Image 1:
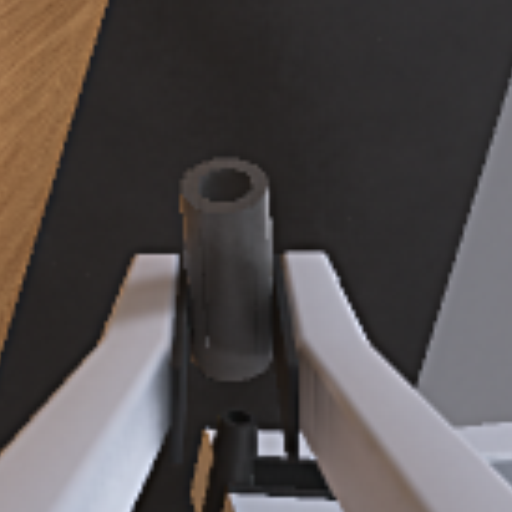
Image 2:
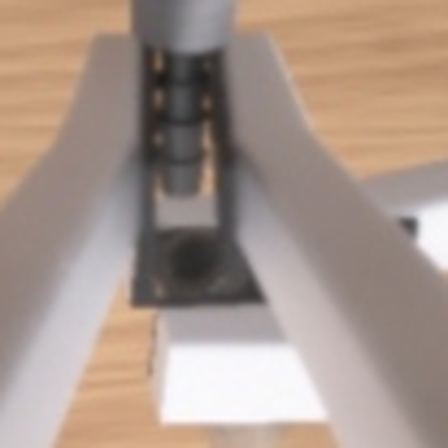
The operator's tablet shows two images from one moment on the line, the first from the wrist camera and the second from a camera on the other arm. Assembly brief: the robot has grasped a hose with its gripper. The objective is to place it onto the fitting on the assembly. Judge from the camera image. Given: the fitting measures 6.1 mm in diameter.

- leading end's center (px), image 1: [232, 351]
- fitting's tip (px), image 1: [238, 417]
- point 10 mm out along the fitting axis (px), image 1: [247, 343]
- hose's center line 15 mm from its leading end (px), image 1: [228, 257]
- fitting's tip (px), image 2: [180, 187]
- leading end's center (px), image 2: [194, 258]
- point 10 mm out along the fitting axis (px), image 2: [179, 272]
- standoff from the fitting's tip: 9.7 mm
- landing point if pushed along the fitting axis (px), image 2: [195, 177]
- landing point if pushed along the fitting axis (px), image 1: [223, 424]
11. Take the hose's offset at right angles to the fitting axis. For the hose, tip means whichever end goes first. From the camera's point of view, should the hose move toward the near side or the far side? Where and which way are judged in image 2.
Toward the near side.
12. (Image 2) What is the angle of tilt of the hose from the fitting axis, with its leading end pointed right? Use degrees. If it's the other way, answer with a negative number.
-15
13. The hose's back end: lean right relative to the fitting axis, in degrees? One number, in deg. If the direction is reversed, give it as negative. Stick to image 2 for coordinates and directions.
+15
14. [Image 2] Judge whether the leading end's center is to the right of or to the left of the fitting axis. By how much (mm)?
1.7 mm right
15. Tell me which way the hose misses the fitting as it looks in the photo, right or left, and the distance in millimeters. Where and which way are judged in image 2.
Right, 1.7 millimeters
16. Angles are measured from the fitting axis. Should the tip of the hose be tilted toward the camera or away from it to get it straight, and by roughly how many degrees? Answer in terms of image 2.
Away from the camera, 14°
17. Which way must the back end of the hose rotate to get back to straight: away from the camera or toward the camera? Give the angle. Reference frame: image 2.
Toward the camera, 14°
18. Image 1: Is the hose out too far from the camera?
No
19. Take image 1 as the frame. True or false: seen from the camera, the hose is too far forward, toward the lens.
True
